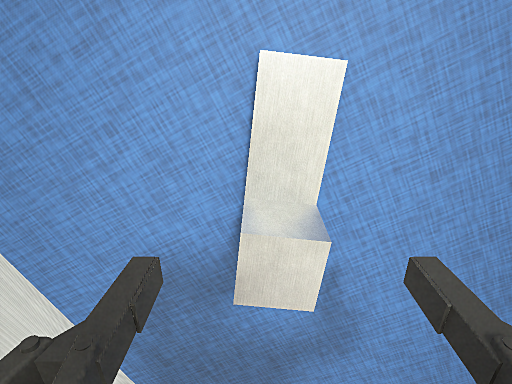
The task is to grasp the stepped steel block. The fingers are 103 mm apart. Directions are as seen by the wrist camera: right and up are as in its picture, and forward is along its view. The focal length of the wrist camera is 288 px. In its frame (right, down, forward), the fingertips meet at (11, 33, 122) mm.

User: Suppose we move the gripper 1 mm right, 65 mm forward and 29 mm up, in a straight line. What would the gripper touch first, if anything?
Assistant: Nothing

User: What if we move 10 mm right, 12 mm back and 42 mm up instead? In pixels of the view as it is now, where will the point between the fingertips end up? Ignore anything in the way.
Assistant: (312, 168)

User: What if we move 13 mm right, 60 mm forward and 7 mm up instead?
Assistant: (294, 233)

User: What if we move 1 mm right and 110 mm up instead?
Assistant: (286, 8)

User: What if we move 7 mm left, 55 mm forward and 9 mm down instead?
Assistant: (263, 260)

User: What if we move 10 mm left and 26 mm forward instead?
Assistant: (258, 254)

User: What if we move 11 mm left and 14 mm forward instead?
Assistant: (256, 261)

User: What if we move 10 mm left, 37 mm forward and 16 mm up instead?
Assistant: (259, 222)
